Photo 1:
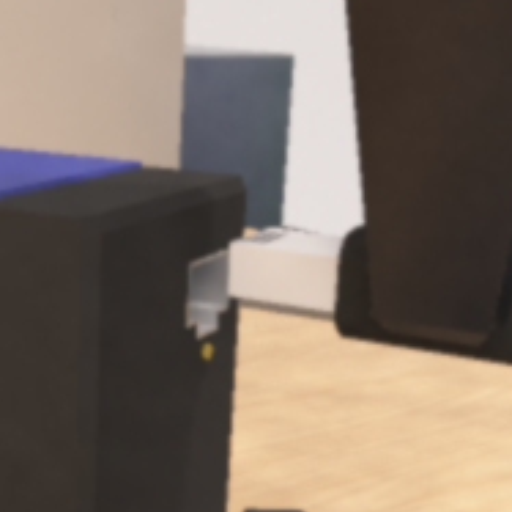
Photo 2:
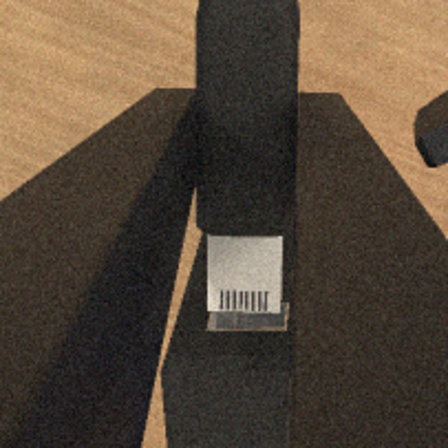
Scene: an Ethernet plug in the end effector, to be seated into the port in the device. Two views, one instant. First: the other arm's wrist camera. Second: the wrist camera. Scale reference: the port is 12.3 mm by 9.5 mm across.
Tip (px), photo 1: (248, 260)
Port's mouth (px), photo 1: (209, 286)
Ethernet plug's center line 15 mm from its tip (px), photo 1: (357, 276)
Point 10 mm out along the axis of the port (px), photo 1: (280, 296)
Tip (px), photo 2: (244, 302)
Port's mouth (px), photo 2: (248, 316)
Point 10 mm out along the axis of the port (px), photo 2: (245, 263)
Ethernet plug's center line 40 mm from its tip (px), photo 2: (248, 66)
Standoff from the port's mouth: 5.3 mm
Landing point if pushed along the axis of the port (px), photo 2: (246, 330)
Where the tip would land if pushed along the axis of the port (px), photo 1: (210, 255)
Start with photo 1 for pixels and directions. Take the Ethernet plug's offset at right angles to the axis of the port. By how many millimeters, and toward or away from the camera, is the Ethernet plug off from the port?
0.9 mm toward the camera.
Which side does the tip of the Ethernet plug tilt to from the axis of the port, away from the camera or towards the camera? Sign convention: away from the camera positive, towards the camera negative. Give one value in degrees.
3
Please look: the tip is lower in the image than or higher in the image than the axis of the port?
Higher
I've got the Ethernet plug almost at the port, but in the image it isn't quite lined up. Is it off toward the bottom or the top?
top
